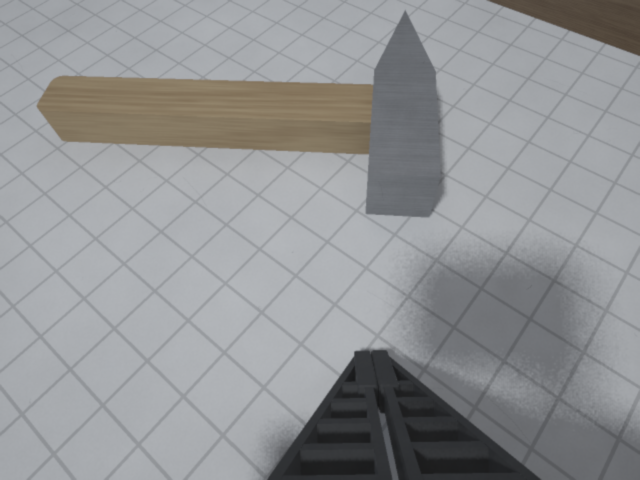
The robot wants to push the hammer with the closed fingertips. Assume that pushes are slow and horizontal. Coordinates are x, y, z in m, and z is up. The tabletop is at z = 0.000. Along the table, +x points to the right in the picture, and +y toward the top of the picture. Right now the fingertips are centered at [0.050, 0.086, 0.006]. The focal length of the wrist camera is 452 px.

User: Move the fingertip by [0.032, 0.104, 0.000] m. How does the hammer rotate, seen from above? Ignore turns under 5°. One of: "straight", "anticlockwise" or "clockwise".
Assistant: anticlockwise
